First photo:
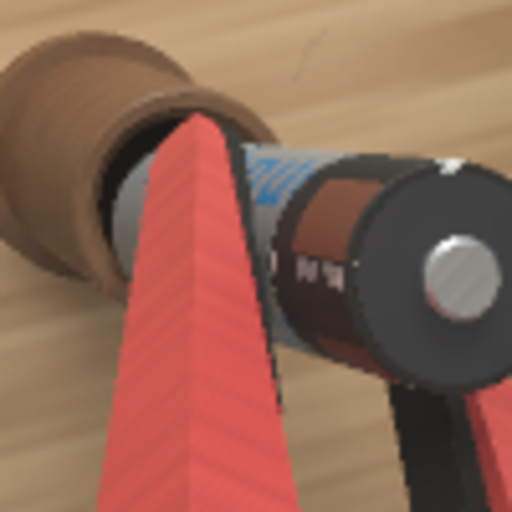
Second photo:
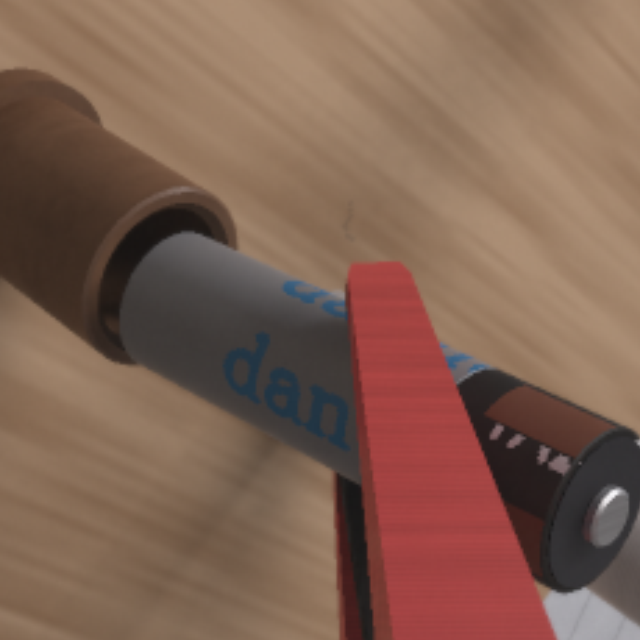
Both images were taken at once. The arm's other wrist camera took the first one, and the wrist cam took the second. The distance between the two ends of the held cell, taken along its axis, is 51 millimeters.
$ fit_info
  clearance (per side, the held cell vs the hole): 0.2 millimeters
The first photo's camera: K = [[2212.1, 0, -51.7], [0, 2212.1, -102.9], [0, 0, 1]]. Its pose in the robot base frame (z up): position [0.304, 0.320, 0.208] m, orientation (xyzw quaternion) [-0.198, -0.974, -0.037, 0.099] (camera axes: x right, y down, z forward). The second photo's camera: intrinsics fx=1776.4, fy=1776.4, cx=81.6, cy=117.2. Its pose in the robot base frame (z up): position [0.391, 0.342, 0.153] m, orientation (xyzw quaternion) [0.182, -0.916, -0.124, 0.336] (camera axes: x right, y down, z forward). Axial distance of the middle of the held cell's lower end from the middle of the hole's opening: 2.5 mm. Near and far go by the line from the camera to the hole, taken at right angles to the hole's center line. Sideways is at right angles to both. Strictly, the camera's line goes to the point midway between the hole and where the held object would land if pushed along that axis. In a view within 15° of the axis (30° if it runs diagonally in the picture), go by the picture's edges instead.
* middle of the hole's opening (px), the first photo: (185, 204)
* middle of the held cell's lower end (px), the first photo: (193, 226)
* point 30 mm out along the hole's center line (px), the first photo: (317, 276)
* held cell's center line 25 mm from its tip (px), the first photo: (304, 248)
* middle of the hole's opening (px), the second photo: (164, 279)
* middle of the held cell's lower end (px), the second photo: (170, 299)
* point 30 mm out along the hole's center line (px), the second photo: (370, 420)
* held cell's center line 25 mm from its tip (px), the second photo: (360, 394)
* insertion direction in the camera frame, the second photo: [-0.57, -0.35, 0.74]
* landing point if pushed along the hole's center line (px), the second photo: (155, 288)
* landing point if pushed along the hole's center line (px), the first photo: (184, 221)
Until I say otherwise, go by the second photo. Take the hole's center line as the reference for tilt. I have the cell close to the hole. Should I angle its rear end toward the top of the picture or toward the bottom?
Bottom
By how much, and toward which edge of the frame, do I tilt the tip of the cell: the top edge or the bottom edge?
6° toward the top edge
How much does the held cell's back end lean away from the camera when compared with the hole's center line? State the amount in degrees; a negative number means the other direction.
+1
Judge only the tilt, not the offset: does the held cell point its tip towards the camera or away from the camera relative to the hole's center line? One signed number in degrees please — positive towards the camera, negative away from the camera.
+1
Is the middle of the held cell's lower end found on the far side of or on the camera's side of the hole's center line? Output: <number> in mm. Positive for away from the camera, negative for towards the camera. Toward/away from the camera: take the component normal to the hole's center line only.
-0.3
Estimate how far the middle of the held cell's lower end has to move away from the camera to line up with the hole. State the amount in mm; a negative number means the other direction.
+0.3
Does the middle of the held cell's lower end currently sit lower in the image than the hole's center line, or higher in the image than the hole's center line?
lower
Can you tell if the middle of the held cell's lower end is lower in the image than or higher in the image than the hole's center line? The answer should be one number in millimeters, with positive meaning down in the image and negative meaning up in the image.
+1.3
